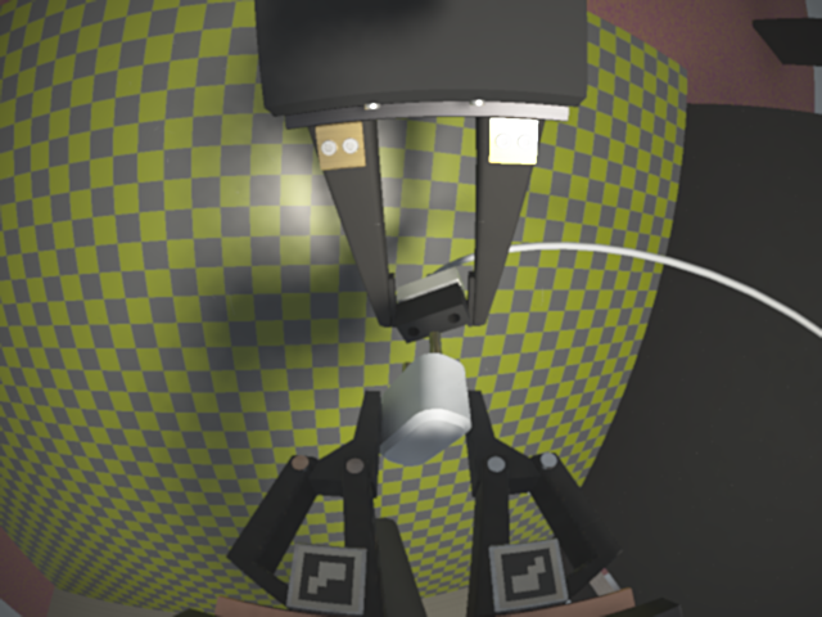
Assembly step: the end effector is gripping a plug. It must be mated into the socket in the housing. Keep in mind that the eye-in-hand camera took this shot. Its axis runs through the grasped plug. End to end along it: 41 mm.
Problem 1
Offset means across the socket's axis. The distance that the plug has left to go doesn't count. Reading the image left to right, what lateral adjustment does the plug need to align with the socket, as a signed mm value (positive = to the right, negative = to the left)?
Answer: +6 mm
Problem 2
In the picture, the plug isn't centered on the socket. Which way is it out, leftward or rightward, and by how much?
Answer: Leftward, 6 mm
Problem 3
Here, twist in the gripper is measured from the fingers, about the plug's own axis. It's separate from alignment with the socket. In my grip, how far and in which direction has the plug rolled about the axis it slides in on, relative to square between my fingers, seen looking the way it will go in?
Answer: 32° clockwise
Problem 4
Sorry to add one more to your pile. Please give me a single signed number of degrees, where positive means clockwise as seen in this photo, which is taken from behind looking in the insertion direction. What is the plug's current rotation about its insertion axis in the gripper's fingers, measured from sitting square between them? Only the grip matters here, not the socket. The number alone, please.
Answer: 32
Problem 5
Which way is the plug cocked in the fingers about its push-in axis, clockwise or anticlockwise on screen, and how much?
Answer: clockwise, 32°
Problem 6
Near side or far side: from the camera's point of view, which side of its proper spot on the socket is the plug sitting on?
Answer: Near side
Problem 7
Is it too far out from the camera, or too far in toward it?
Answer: Too far in toward the camera, 7 mm.
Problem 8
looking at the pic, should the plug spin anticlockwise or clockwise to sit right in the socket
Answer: clockwise
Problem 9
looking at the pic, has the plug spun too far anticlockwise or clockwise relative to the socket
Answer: anticlockwise
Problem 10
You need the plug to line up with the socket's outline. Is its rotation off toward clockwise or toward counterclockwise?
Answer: It's off toward counterclockwise.
